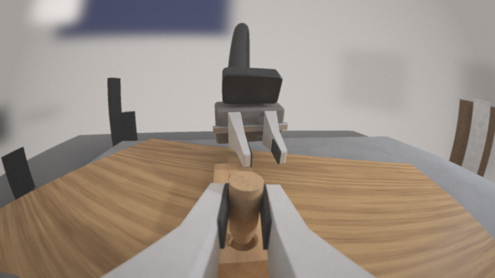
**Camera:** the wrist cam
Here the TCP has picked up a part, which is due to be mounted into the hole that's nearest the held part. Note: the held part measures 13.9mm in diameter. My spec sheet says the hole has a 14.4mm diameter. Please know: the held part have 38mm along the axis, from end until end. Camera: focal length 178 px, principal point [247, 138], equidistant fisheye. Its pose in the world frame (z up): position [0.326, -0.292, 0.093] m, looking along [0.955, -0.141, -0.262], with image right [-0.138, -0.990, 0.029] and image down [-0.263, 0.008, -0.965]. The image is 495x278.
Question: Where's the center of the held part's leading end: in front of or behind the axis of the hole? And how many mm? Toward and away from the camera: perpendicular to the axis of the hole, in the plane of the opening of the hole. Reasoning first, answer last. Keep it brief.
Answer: Tip at [242, 237], hole at [242, 239]
Gap along the axis ≈ 1.7 mm
Pushed straight in, it lands at [242, 239]
Its miss has a component of 0.1 px toward the viewer
Scale that way ≈ 1.33 px/mm
Offset = 0.1 / 1.33 = 0.1 mm
=> In front, 0.1 mm

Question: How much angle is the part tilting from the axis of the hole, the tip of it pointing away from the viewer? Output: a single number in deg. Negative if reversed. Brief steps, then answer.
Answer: Tip at [242, 237]
30 mm back along its center line: [245, 194]
If it were straight, that would be at [243, 190]
The difference has a component of 4.0 px toward the viewer
At about 1.24 px/mm, that's 4.0 / 1.24 = 3.2 mm
Its tail end leans asin(3.2 / 30) = 6° that way, so its tip points away from the viewer
=> 6

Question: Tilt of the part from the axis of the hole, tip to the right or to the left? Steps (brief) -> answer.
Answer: Tip at [242, 237]
30 mm back along its center line: [245, 194]
If it were straight, that would be at [243, 190]
The difference has a component of 2.3 px to the right
At about 2.34 px/mm, that's 2.3 / 2.34 = 1.0 mm
Its tail end leans asin(1.0 / 30) = 2° that way, so its tip points to the left
=> Left

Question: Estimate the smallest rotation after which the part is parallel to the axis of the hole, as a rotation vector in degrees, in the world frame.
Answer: [-1, 6, 0]

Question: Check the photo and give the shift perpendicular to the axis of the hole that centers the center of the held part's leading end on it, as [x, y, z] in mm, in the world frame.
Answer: [0.1, 0.0, 0.0]

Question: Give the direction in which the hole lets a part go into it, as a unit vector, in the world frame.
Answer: [0.00, 0.00, -1.00]

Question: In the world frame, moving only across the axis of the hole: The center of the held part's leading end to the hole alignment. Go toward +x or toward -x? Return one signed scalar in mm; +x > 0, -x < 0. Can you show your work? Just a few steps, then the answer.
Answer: Move to the right ≈ 0.0 mm, along [-0.13, -0.99, 0.00]
Move away from the viewer ≈ 0.1 mm, along [0.99, -0.13, 0.00]
x: 0.0 × -0.13 + 0.1 × 0.99 = 0.1 mm
=> 0.1

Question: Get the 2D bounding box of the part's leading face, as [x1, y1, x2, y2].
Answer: [233, 231, 250, 244]

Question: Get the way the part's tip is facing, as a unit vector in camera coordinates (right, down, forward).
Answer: [-0.06, 0.93, 0.36]
